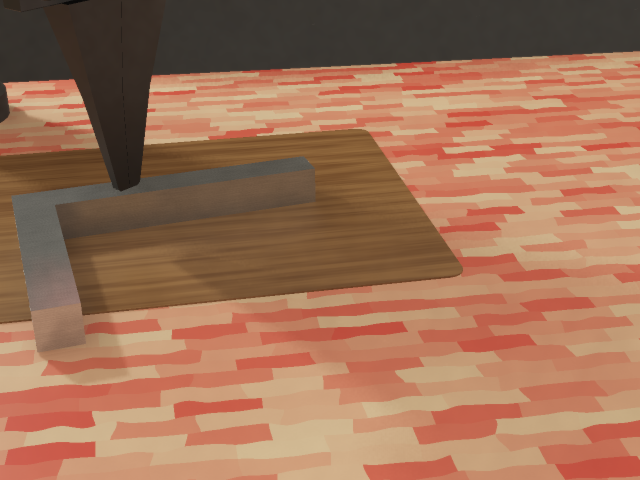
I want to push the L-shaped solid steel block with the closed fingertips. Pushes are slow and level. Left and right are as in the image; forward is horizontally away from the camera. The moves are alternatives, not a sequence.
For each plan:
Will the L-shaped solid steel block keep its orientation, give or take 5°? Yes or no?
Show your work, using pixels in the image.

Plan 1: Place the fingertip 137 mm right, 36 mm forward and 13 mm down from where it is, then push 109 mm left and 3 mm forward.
Center of mass: (123, 225)
Path: (384, 179) to (190, 180)
Looking along the push, its line passes 49 mm right of the center of mass.
Pushing on the right turns it counterclockwise.
Answer: No

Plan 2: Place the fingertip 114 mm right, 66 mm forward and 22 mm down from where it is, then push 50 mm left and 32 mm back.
Center of mass: (123, 225)
Path: (342, 176) to (253, 198)
Looking along the push, its line passes 1 mm right of the center of mass.
That leaves almost no lever to turn it.
Answer: Yes
